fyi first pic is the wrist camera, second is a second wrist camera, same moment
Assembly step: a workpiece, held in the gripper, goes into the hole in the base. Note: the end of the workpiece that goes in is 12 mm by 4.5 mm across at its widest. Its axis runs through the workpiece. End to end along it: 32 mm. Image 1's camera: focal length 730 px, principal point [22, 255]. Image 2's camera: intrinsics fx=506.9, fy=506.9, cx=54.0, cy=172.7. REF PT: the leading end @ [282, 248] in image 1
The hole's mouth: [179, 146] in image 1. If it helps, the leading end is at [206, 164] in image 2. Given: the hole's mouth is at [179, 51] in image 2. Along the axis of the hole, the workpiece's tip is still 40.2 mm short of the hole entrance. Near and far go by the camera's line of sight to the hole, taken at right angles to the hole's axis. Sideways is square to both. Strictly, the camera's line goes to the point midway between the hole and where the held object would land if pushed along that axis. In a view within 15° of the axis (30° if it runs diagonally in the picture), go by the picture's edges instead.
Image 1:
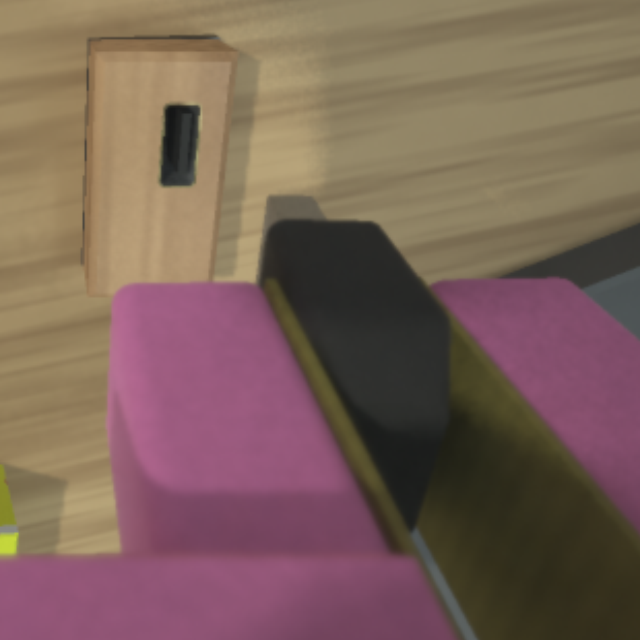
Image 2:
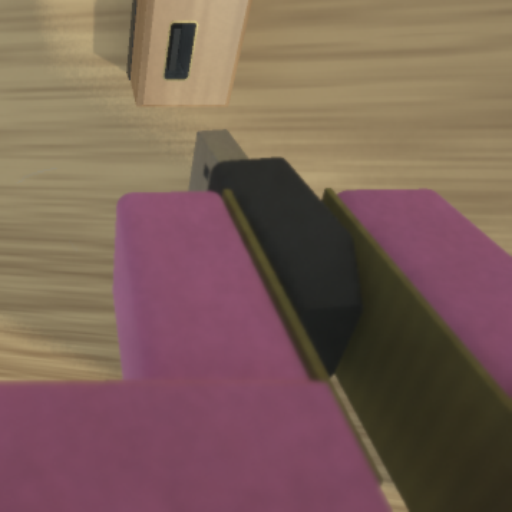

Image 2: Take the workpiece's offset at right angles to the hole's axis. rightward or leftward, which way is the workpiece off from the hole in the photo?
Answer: leftward
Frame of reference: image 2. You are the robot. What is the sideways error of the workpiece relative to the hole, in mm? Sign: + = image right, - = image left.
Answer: -3 mm
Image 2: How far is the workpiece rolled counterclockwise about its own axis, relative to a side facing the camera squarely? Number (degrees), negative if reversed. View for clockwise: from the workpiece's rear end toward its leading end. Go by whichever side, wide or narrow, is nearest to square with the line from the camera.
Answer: -33
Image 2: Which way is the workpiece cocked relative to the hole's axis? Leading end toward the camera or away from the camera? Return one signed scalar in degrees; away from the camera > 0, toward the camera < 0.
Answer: 1
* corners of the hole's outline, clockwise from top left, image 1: [165, 104], [200, 104], [193, 185], [159, 185]
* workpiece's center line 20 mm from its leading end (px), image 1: [332, 360]
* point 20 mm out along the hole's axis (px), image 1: [207, 187]
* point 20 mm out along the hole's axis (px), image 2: [200, 98]
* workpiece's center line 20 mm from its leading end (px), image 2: [262, 257]
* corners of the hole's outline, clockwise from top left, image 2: [171, 22], [196, 22], [187, 79], [163, 79]
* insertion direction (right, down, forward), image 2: [0.01, -0.61, 0.79]
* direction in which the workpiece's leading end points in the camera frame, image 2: [-0.08, -0.55, 0.83]
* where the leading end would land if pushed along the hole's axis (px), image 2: [163, 52]
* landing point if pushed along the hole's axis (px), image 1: [202, 145]
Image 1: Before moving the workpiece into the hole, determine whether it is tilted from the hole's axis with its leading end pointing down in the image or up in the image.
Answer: up
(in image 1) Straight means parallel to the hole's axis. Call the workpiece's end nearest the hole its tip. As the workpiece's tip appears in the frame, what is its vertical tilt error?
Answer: Tip tilted up
